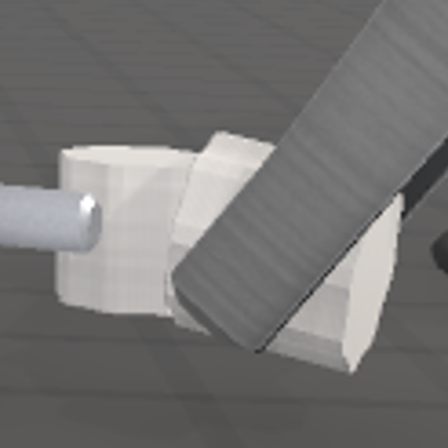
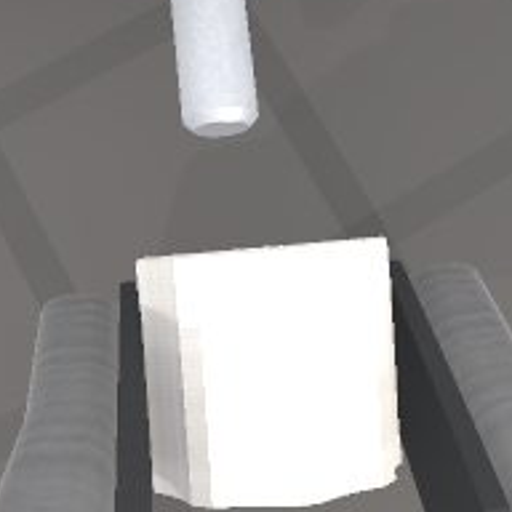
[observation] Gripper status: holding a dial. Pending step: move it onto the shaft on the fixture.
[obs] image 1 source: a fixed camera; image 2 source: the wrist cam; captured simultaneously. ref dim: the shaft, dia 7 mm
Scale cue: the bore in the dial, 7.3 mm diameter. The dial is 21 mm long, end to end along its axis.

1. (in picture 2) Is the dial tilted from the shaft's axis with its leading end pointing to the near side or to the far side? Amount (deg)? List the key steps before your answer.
If it were straight, the dial would be seen about 81° from end-on
It's seen about 90° from end-on
Its rear end leans 90 - 81 = 9° to the far side, so its leading end points to the near side
So: near side, 9°

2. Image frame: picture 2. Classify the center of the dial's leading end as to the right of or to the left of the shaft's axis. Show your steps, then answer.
Leading end at [262, 247], shaft at [221, 129]
Gap along the axis ≈ 11.2 mm
Pushed straight on, it lands at [250, 125]
Its miss has a component of 28.8 px right
Scale that way ≈ 10.96 px/mm
Offset = 28.8 / 10.96 = 2.6 mm
So: right

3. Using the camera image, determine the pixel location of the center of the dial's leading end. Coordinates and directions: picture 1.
[196, 227]

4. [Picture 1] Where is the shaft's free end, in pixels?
[95, 224]

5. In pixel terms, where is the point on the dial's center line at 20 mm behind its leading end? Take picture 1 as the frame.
[367, 272]

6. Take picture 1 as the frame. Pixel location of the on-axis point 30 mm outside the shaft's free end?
[353, 250]

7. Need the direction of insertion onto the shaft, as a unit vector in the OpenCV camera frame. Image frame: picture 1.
[-0.90, -0.03, 0.44]

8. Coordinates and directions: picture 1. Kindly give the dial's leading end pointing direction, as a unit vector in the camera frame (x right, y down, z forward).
[-0.88, -0.19, 0.43]

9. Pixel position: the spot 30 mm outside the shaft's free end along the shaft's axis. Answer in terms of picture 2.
[249, 462]

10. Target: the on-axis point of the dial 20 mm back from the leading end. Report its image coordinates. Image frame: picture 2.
[278, 469]

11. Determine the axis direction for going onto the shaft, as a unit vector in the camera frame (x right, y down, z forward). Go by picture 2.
[-0.06, -0.97, 0.24]

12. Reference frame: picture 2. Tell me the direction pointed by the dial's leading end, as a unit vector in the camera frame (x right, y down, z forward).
[-0.08, -0.99, 0.09]

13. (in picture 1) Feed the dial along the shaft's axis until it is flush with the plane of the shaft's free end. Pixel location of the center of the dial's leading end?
[102, 218]
